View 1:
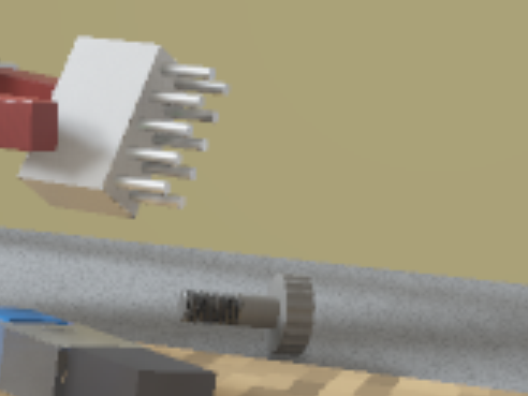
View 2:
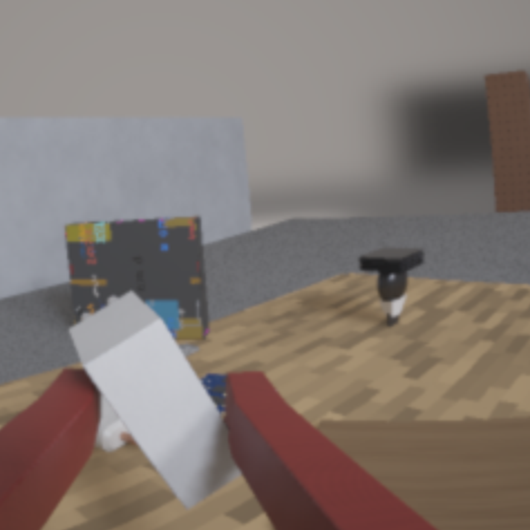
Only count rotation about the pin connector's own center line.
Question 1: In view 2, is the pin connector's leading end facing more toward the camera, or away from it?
Away

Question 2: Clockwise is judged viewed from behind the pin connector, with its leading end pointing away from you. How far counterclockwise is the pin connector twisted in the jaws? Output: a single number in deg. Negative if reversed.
31.2

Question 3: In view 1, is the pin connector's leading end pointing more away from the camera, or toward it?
Toward

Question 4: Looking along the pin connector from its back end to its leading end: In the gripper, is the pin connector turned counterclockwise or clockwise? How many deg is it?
Counterclockwise, 31.2°

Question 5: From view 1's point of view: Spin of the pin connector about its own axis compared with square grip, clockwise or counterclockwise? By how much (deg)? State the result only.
Clockwise, 31.2°
